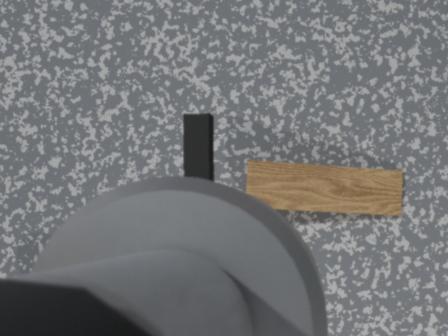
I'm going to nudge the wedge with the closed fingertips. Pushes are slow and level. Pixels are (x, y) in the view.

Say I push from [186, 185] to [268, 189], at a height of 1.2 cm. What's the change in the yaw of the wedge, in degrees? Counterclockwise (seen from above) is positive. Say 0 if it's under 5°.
0
